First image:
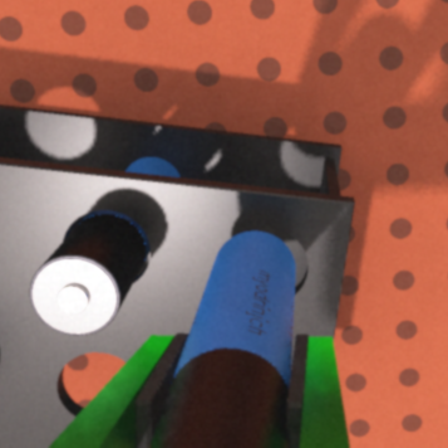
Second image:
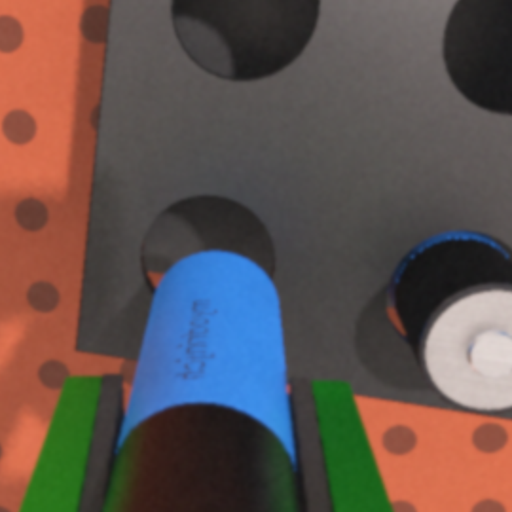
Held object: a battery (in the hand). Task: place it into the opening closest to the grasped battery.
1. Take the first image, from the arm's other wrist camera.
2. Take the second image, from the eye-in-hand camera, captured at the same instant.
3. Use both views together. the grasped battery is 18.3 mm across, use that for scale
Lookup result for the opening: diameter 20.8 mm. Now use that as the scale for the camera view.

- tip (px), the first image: (255, 268)
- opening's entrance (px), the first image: (265, 267)
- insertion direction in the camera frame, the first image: [-0.03, -0.23, 0.97]
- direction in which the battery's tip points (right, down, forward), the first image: [-0.02, -0.19, 0.98]
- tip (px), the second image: (215, 309)
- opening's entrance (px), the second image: (207, 260)
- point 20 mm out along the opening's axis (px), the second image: (200, 306)
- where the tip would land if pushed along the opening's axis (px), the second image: (217, 288)
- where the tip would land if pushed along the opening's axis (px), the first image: (258, 250)
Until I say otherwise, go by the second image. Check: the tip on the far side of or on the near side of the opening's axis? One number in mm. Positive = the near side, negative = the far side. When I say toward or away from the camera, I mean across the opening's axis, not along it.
-4.4
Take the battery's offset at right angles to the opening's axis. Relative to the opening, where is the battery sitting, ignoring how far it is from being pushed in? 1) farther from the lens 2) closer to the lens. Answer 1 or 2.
1
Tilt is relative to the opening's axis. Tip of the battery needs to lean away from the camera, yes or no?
Yes
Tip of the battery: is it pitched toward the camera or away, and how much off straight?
Toward, 2°
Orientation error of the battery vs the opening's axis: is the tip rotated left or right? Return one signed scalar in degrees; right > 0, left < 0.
-1
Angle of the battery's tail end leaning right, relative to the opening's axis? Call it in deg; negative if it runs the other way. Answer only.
1
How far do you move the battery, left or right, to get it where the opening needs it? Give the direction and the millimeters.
2.2 mm left
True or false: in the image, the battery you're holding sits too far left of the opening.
False
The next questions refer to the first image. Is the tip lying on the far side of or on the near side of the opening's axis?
near side
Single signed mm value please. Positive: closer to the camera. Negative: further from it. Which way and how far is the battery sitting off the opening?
4.3
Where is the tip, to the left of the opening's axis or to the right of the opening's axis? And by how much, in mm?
2.3 mm left
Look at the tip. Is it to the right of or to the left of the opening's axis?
left
